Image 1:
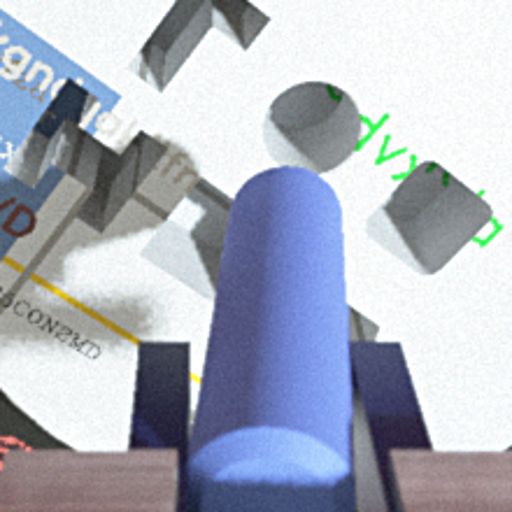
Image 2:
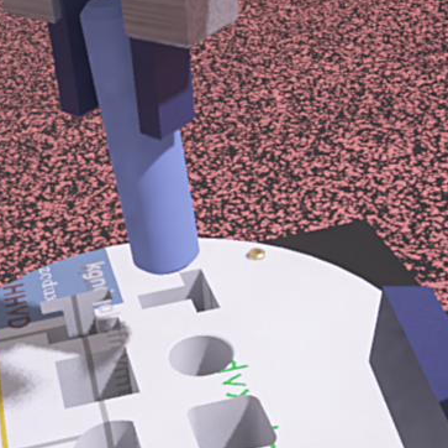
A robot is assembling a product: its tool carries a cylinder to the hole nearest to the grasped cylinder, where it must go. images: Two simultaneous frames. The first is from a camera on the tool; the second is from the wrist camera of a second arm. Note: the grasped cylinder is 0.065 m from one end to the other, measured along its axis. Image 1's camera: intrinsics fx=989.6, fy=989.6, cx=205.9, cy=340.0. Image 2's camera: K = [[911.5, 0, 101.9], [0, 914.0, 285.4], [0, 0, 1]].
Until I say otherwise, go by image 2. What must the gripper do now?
Tilt the cylinder's tail end 4° to the right and 4° toward the viewer, pivoting on its tip. Move the cylinder 6.0 mm to the right and 2.5 mm toward the viewer. Then slide it straight in.
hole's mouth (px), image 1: [311, 130]
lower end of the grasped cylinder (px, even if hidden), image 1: [286, 212]
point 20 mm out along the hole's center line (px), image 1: [322, 177]
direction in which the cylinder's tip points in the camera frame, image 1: [0.09, -0.54, 0.84]
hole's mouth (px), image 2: [200, 353]
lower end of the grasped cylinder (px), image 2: [167, 261]
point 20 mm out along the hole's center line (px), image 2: [194, 291]
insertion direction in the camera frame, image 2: [0.13, 0.81, 0.57]
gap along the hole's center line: 28.2 mm
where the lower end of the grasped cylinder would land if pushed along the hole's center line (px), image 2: [177, 350]
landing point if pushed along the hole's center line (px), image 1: [275, 142]
